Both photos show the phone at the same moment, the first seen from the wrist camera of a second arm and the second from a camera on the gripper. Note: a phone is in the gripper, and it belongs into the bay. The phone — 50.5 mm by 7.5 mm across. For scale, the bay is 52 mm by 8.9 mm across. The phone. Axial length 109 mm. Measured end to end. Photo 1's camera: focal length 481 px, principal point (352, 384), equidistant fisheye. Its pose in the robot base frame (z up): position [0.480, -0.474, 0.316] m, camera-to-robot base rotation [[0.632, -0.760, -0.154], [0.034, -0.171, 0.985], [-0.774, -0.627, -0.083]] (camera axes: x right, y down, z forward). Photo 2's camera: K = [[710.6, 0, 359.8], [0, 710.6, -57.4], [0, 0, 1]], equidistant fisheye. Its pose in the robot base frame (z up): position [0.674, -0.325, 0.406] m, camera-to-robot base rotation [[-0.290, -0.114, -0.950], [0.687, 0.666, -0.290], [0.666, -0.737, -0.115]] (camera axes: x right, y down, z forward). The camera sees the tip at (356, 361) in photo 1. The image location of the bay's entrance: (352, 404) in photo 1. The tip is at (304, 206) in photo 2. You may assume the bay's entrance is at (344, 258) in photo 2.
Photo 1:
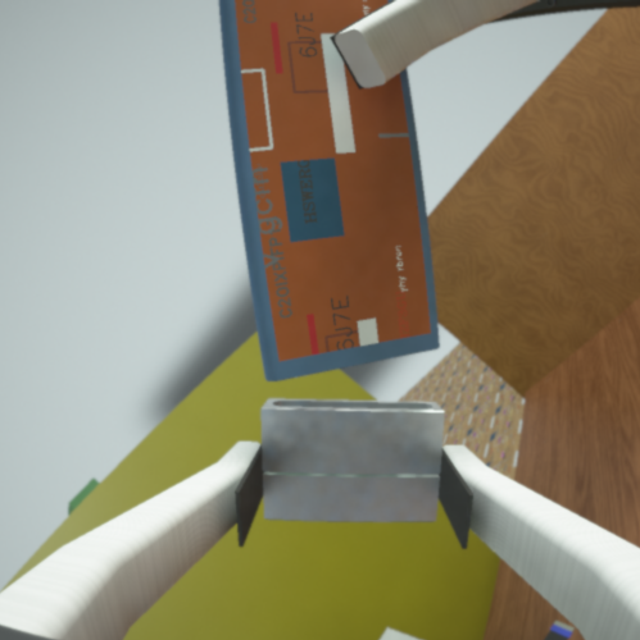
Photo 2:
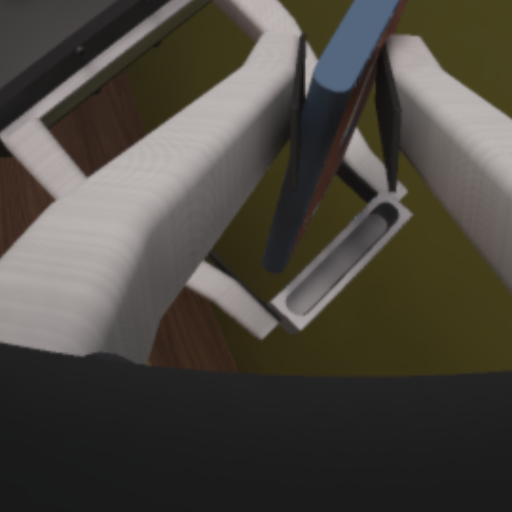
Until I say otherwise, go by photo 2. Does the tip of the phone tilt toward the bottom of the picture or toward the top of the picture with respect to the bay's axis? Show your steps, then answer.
Tip at (304, 206)
50 mm back along its center line: (330, 135)
If it were straight, that would be at (326, 166)
The difference has a component of 32.7 px toward the top of the picture
At about 3.68 px/mm, that's 32.7 / 3.68 = 8.9 mm
Its back end leans asin(8.9 / 50) = 10° that way, so its tip points toward the bottom of the picture
Answer: Down
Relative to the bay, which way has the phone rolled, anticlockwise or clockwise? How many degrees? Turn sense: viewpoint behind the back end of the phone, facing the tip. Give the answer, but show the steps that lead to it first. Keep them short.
Across its tip, its midline runs from (294, 201) to (315, 212)
Matched to the bay, that would run from (296, 199) to (313, 214)
So it's rolled about 17° anticlockwise
Answer: Anticlockwise, 17°
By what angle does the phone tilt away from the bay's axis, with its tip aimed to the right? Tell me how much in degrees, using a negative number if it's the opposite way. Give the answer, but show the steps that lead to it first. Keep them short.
Tip at (304, 206)
50 mm back along its center line: (330, 135)
If it were straight, that would be at (326, 166)
The difference has a component of 4.3 px to the right
At about 3.87 px/mm, that's 4.3 / 3.87 = 1.1 mm
Its back end leans asin(1.1 / 50) = 1° that way, so its tip points to the left
Answer: -1
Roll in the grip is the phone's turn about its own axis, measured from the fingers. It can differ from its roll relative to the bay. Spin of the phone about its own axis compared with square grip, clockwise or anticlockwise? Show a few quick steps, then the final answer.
Across its tip, its midline runs from (294, 201) to (315, 212)
Square in the fingers, that would run from (293, 205) to (316, 207)
So it's rolled about 24° clockwise
Answer: Clockwise
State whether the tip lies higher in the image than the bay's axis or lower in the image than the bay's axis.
Higher
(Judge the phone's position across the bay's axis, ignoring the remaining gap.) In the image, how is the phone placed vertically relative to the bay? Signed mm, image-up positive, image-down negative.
+14.0 mm
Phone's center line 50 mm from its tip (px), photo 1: (333, 178)
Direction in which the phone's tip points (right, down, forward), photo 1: [0.12, 0.95, 0.28]
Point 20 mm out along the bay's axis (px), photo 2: (354, 249)
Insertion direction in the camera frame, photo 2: [-0.18, 0.54, 0.82]
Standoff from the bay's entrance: 16.6 mm
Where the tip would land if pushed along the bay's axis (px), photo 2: (299, 216)
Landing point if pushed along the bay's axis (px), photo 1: (354, 420)
